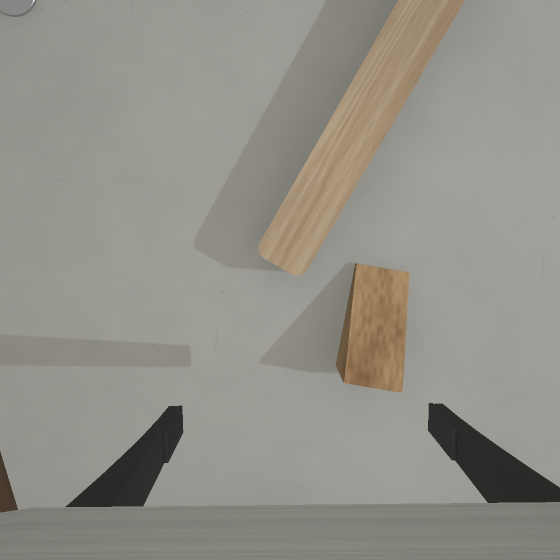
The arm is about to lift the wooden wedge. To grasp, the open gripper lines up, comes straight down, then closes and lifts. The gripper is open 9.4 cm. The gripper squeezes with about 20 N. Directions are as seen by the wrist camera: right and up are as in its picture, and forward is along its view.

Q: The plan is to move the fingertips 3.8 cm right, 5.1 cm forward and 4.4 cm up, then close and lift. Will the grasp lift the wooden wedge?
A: No

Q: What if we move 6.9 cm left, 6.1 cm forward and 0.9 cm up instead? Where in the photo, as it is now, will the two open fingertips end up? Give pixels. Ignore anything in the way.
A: [83, 361] and [256, 359]

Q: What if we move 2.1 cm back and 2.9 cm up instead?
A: [166, 355] and [453, 352]

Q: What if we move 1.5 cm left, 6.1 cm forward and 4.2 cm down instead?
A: [183, 455] and [357, 454]
